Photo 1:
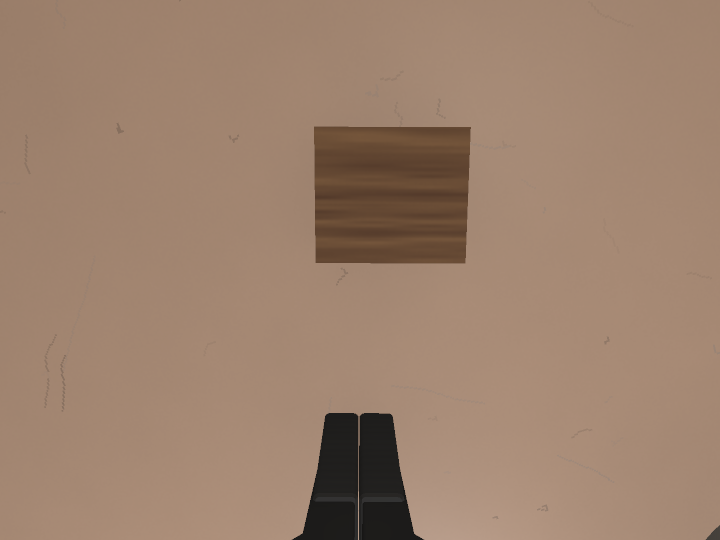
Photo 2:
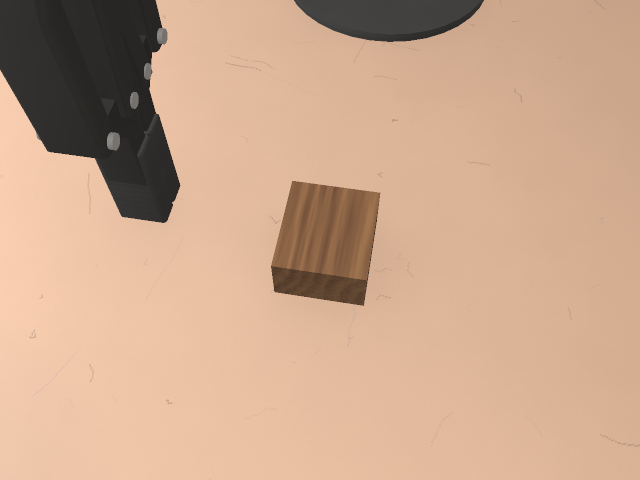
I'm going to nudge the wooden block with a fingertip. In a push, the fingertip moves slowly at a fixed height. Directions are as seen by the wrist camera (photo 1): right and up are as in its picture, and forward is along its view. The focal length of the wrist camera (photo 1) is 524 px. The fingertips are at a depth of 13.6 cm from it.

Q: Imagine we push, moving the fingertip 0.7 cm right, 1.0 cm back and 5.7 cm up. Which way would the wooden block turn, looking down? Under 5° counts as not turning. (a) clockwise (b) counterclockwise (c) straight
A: c
